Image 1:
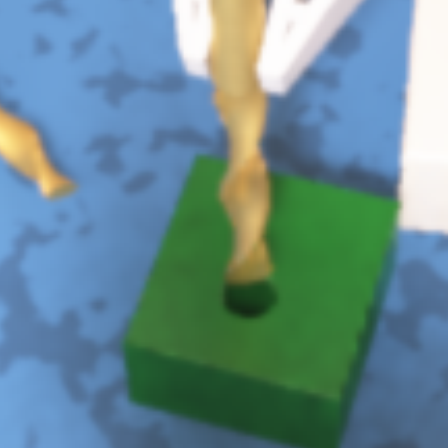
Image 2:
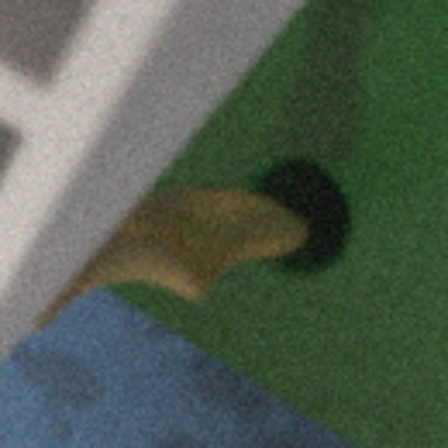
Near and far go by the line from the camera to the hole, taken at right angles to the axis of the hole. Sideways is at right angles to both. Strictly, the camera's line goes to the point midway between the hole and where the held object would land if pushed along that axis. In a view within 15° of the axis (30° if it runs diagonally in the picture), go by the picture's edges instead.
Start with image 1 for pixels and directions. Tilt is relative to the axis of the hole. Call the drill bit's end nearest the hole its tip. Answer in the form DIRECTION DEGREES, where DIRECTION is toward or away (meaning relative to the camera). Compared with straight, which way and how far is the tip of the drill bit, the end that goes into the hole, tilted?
toward 8
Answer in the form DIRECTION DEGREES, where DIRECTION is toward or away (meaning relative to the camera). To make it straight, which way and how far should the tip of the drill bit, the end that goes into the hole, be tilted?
away 8
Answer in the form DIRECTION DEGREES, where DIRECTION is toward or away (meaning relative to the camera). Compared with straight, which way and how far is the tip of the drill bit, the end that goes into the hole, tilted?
toward 8
